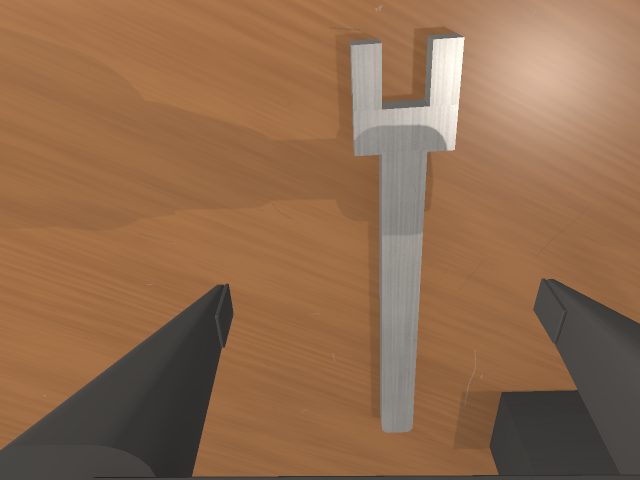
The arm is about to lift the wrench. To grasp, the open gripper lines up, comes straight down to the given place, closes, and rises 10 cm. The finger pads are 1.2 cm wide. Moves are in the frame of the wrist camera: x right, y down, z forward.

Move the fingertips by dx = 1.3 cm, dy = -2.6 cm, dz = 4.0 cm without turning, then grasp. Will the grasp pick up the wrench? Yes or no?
Yes
